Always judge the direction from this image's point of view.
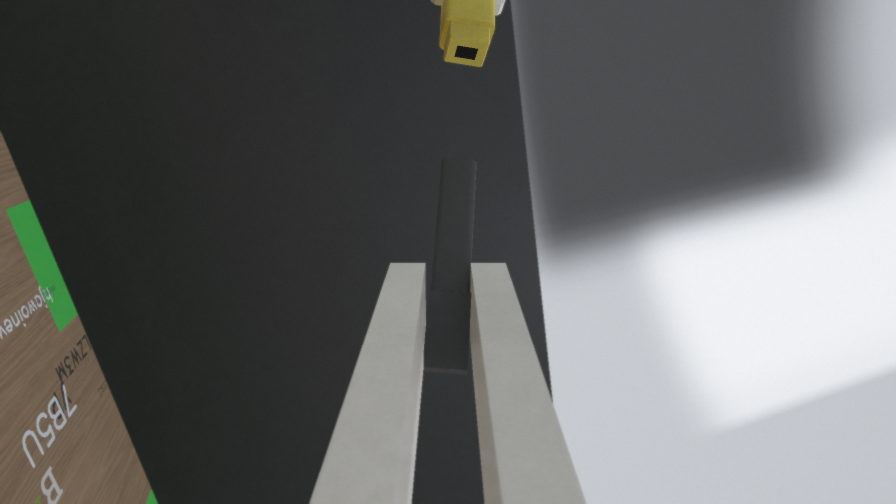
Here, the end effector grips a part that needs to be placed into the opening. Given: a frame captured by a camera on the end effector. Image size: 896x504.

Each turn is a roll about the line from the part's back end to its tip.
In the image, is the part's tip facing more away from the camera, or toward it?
Away
